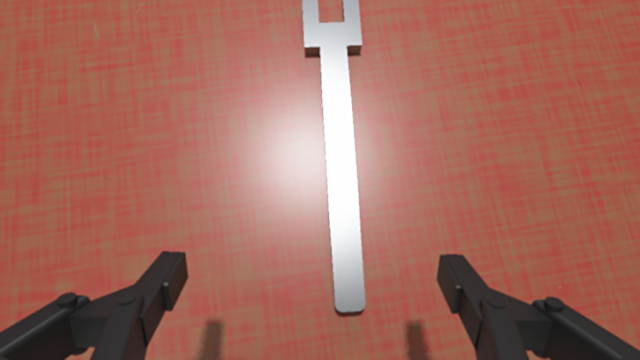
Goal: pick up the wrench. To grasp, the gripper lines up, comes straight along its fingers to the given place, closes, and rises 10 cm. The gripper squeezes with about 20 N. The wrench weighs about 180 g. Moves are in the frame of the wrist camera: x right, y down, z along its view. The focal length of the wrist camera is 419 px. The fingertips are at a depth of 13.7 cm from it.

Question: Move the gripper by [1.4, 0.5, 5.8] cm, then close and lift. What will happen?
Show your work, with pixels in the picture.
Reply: Open fingertips: [257, 250] and [433, 252]
Their height above the table: 1.6 cm
Way in: clear.
Between the pads: nothing. They close 0.6 cm short of it.
Answer: The fingers miss it, and close on air.
